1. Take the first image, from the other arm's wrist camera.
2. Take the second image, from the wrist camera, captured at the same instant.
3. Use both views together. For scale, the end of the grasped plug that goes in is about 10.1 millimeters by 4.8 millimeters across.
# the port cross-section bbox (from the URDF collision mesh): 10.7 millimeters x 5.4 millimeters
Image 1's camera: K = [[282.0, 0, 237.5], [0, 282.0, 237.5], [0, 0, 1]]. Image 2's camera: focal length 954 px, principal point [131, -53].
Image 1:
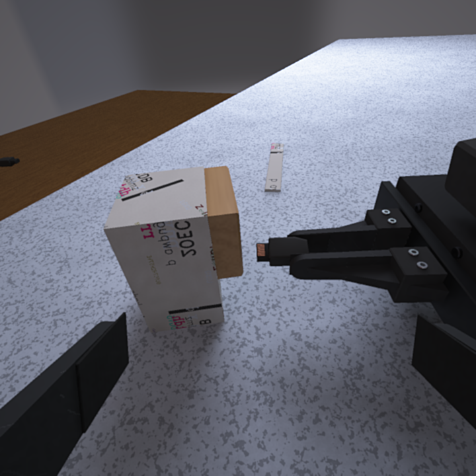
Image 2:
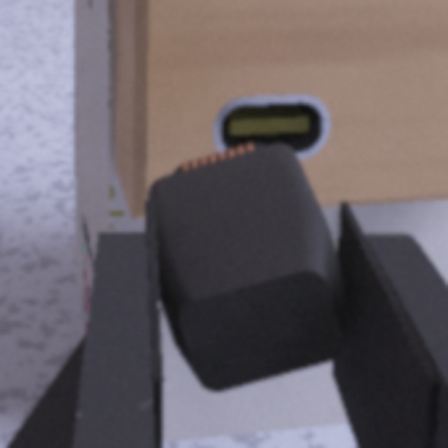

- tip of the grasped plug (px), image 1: [256, 252]
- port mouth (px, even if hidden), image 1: [239, 243]
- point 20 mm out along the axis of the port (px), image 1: [277, 238]
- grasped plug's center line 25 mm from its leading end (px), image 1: [306, 250]
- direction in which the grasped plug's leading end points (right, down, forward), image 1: [-1.00, 0.03, 0.06]
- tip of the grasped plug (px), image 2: [224, 175]
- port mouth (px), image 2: [272, 128]
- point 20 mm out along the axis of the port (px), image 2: [346, 217]
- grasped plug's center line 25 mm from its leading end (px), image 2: [261, 330]
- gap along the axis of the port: 7.8 mm
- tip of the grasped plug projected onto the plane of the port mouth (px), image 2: [204, 144]
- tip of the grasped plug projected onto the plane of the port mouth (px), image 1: [241, 254]
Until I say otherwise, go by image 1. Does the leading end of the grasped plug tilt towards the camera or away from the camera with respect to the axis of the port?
away
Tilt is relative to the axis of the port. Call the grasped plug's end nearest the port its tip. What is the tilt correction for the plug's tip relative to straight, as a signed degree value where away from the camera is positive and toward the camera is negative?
-6°
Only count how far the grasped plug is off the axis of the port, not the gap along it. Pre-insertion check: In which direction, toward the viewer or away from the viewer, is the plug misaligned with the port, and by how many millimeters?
Toward the viewer, 4.3 mm
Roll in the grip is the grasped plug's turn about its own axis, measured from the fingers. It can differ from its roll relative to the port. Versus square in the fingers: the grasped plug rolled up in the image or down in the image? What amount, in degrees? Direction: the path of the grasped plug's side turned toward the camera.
down, 17 deg
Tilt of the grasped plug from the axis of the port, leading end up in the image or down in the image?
up
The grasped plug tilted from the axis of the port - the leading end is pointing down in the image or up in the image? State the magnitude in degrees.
up, 6 deg
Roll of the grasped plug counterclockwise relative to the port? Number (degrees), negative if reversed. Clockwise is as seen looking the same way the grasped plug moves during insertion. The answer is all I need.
17
